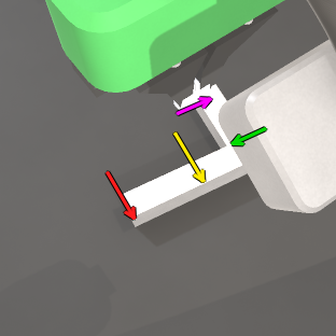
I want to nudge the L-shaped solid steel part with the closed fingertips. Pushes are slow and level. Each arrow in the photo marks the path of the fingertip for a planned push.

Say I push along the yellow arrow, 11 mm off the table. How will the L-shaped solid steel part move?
It slides, and turns counterclockwise by about 10° (seen from above).
